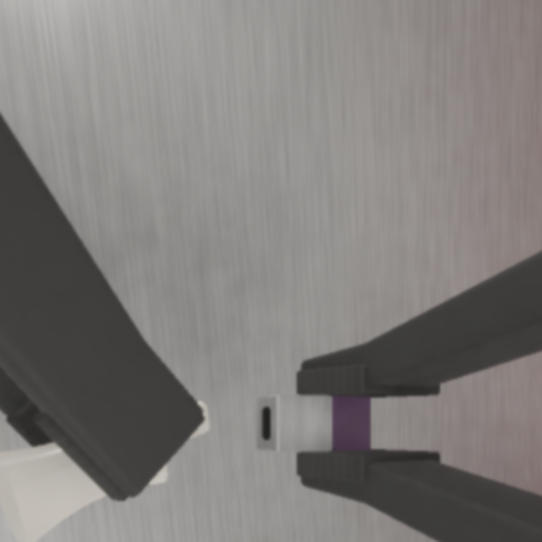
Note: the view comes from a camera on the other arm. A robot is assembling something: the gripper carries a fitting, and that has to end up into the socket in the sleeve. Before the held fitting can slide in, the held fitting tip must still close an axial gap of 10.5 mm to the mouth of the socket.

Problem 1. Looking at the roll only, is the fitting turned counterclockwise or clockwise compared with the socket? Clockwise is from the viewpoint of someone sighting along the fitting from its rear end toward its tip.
clockwise

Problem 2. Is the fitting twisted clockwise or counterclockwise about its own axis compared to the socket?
clockwise

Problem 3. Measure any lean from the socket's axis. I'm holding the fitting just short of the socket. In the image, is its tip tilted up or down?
Up

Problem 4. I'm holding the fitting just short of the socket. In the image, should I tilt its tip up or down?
Down

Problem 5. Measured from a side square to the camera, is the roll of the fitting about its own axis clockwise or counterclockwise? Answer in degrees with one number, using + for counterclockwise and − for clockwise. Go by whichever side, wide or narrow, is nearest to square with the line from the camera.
-33

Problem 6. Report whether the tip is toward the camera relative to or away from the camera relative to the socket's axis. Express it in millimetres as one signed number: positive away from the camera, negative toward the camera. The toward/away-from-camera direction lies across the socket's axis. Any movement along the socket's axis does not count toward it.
6.4

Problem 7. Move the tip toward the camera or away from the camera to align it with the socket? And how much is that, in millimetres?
toward, 6.4 mm

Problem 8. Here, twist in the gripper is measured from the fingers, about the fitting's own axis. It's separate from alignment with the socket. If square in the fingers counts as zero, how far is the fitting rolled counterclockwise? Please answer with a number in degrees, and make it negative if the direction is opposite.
-22
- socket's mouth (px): (266,423)
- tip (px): (204,415)
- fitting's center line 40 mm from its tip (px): (9,501)
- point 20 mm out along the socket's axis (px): (176,423)
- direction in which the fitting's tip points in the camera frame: [0.75, -0.36, 0.55]
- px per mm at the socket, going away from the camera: 2.9
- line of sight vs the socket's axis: 55 degrees
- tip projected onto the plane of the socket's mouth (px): (248,416)
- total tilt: 21 degrees
